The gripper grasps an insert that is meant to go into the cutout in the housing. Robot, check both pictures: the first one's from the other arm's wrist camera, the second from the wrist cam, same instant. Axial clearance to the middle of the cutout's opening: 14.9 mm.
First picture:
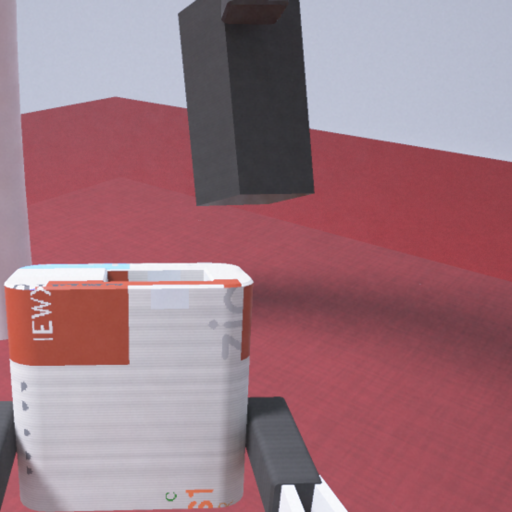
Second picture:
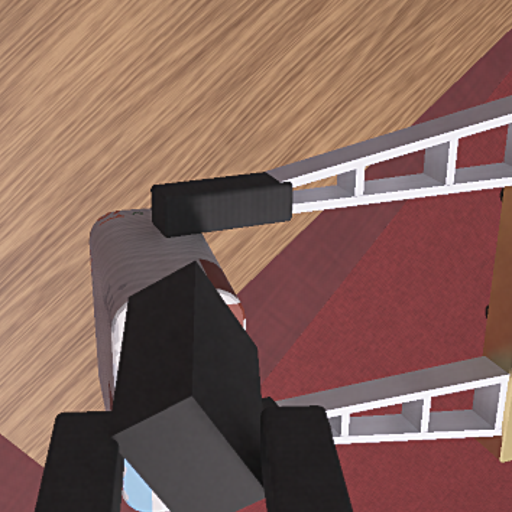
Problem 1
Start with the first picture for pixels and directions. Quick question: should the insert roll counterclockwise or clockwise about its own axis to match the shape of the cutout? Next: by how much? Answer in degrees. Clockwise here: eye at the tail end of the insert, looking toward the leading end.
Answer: 31.7° clockwise
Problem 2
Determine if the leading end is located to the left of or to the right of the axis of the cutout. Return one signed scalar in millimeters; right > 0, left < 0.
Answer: 19.7
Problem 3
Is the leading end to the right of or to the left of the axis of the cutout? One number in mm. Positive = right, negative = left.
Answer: 19.7
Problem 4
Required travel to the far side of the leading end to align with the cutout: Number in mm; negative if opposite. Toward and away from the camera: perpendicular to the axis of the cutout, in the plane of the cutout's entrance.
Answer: -3.1
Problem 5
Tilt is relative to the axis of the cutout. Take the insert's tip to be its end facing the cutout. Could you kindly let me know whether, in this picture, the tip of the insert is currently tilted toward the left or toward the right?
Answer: The tip is tilted toward the right.
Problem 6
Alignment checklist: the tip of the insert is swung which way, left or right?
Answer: right
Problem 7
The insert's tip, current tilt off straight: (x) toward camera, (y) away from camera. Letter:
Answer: x
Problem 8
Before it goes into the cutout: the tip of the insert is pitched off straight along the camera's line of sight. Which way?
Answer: Toward the lens
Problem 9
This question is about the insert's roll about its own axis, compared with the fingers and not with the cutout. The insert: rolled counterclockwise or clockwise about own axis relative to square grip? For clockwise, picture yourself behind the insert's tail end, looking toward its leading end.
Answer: counterclockwise
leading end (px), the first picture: (255, 199)
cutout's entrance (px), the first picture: (157, 273)
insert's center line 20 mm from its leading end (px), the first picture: (246, 98)
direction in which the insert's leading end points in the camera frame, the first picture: [0.11, 0.99, 0.10]
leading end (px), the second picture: (194, 322)
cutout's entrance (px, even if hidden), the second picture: (184, 382)
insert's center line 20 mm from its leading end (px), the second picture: (192, 392)
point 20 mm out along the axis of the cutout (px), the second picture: (205, 437)
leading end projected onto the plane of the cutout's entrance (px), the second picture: (179, 287)
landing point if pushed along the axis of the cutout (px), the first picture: (252, 272)
